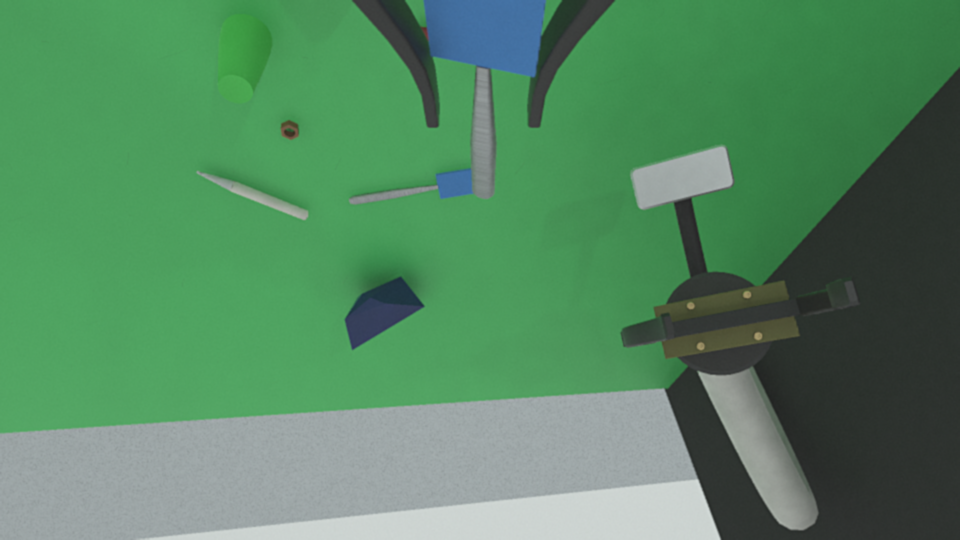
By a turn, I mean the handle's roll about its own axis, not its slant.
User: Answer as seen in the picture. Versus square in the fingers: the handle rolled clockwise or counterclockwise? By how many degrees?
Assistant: 14 degrees clockwise
